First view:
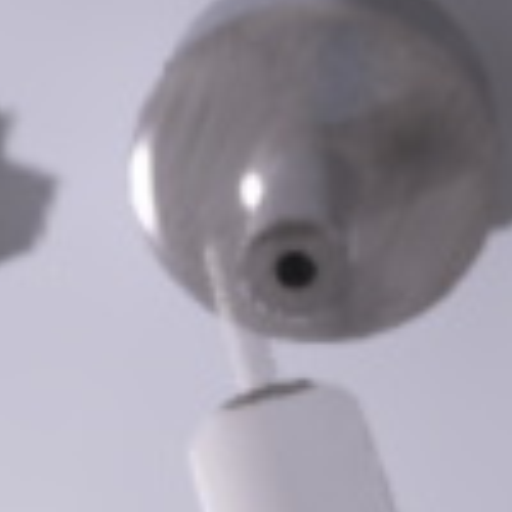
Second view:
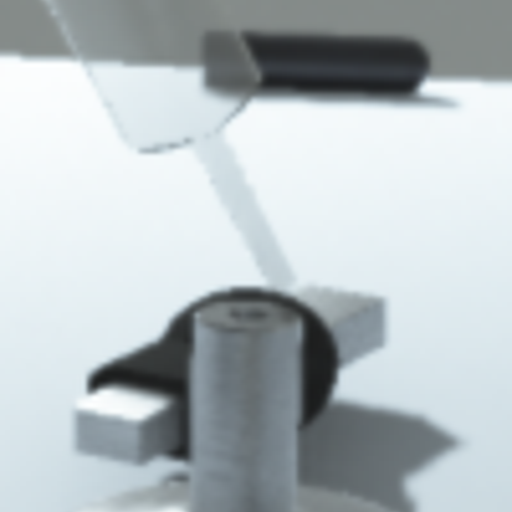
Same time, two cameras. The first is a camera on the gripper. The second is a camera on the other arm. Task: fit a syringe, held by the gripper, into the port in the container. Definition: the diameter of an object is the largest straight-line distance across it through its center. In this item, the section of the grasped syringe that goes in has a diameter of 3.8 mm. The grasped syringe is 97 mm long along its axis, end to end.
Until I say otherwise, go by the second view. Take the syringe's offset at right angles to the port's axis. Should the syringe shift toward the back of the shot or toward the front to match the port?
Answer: Toward the front
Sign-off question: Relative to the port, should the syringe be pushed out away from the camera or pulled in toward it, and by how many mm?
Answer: In toward the camera, 6.9 mm
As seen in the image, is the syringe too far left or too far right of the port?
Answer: Too far right
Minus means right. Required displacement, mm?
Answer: 3.6 mm
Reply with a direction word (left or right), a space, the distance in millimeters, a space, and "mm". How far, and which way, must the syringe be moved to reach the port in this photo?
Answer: left 3.6 mm
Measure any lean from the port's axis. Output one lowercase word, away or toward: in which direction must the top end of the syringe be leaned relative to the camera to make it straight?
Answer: away
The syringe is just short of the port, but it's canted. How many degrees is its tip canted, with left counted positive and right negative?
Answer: -25°
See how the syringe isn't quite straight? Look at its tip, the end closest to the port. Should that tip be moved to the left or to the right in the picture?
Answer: Left
